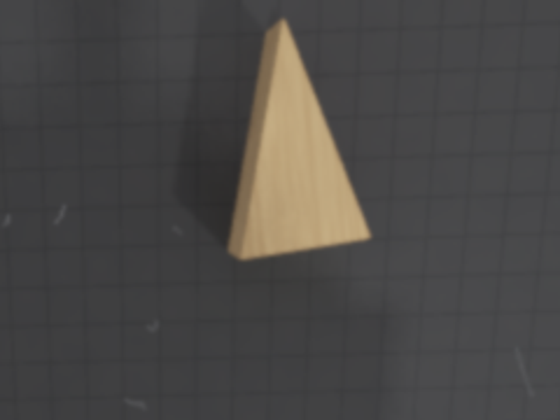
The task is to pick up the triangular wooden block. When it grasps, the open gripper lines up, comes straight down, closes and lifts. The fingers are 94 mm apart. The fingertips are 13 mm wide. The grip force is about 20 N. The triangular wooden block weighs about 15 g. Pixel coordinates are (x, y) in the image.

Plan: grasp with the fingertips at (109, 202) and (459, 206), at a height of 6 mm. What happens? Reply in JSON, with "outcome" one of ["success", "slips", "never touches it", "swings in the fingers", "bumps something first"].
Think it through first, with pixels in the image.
Way in: clear.
The fingers overlap it by 23 mm from their tips.
Width at the pads: 30 mm
Once gripped, the pads press on it about 15° from head-on.
Weight: about 15 g
Center of mass: (288, 174), 8 mm horizontally from the middle of where it's gripped
The pads can hold that.
Answer: {"outcome": "success"}
